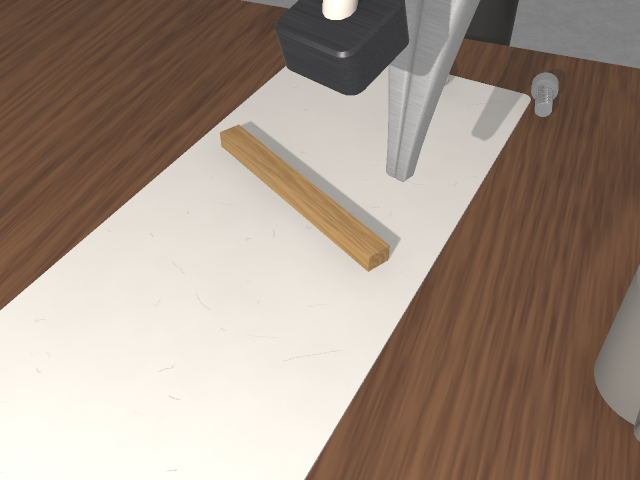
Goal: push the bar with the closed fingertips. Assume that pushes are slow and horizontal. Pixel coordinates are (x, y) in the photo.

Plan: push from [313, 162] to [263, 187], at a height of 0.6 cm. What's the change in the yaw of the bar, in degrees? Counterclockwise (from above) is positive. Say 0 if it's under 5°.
19
